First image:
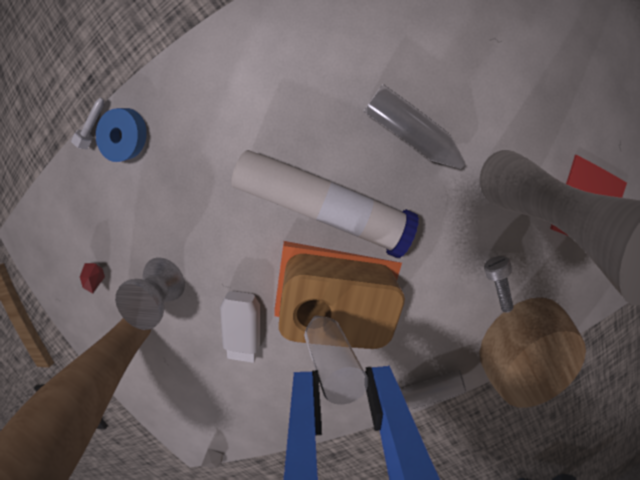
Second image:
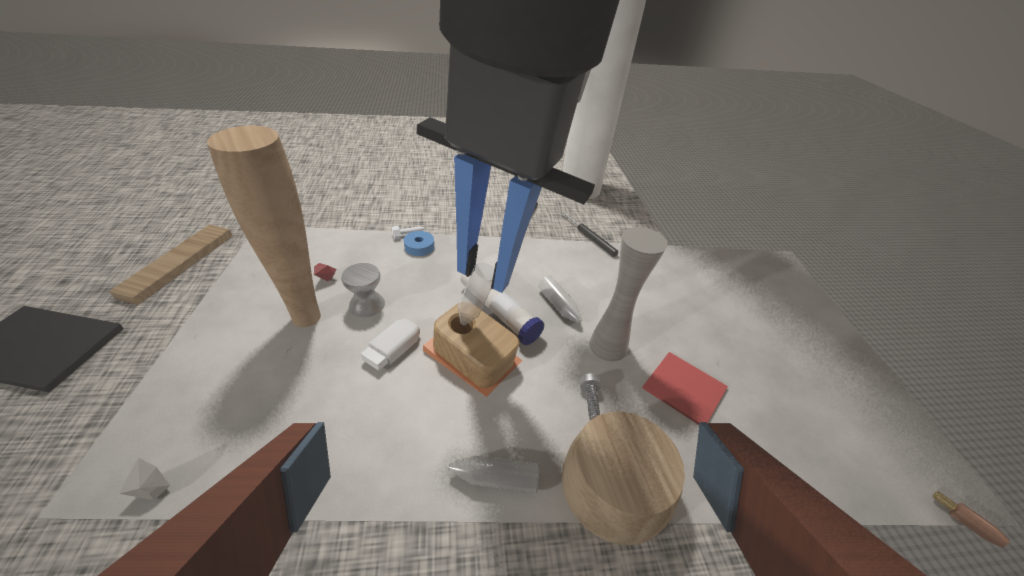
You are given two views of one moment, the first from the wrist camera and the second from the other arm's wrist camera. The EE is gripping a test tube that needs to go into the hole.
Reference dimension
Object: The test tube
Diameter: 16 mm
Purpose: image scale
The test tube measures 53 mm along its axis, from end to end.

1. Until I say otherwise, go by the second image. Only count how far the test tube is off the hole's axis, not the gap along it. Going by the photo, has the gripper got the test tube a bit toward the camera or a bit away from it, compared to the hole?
A bit toward the camera, 1 mm.
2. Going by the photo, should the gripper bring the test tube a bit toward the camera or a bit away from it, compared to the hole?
A bit away from the camera, 1 mm.
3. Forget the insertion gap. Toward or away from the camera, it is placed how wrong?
Too much toward the camera
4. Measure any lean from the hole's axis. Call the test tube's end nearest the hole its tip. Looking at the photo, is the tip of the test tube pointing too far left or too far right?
It's pointing too far left.
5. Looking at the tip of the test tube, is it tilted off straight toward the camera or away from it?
Toward
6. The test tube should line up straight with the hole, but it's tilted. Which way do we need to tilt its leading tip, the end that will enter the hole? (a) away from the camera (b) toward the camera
a
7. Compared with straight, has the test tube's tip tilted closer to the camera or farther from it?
Closer to the camera.
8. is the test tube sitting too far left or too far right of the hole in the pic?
too far right
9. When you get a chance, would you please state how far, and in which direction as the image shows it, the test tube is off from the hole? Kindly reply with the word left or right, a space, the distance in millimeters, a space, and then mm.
right 1 mm
